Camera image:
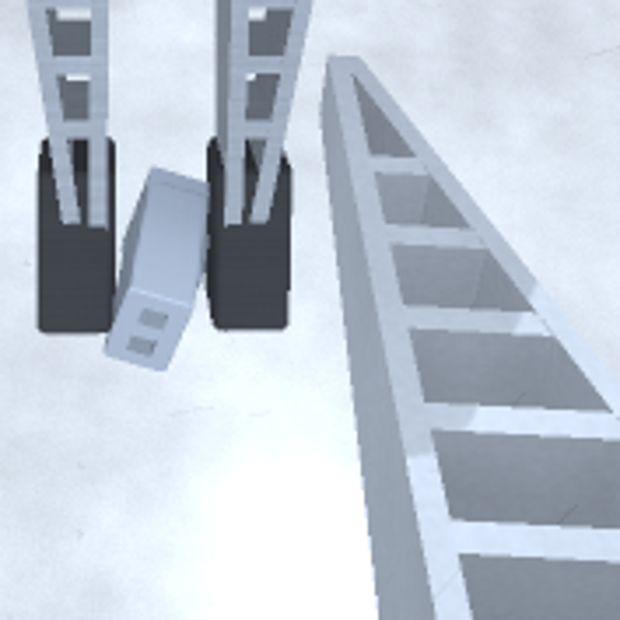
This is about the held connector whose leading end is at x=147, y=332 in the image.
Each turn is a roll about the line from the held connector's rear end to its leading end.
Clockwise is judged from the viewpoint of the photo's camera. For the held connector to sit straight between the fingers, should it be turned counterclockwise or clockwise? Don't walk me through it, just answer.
counterclockwise
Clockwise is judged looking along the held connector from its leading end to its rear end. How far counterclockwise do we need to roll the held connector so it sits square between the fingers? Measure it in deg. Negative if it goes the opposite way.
12
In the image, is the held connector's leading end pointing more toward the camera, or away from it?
toward
